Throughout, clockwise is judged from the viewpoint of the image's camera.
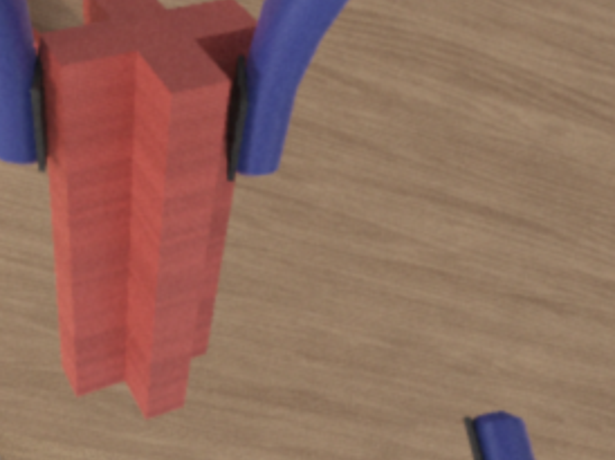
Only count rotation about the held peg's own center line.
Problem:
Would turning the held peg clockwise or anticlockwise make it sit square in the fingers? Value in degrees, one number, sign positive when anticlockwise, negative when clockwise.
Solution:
-26
